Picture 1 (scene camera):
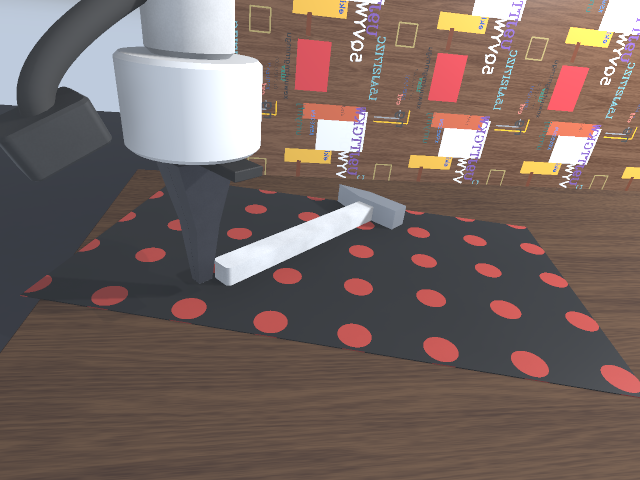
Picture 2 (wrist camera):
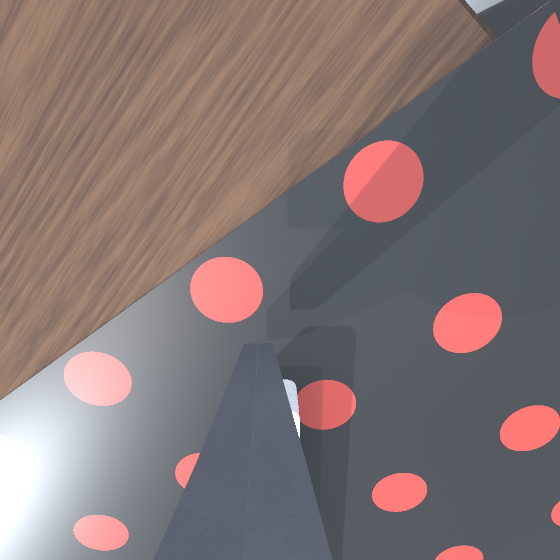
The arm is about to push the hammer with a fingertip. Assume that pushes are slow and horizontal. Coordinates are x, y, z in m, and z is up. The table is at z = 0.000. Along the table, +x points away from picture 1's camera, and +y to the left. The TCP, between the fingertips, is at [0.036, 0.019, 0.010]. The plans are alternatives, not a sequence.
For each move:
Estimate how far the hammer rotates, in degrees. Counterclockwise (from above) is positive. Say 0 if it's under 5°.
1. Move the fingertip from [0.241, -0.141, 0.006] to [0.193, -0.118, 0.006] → 0
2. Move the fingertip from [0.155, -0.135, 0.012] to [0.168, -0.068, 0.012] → -33
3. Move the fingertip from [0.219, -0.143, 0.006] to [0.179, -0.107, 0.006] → 0
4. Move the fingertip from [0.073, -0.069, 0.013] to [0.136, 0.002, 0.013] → -29
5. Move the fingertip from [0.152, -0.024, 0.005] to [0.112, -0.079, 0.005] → 26
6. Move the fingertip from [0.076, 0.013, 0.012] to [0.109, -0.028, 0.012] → 0
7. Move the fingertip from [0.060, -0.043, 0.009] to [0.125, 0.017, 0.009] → -27
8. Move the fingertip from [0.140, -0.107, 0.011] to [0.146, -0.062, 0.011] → -19
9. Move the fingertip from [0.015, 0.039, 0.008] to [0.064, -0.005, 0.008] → 0
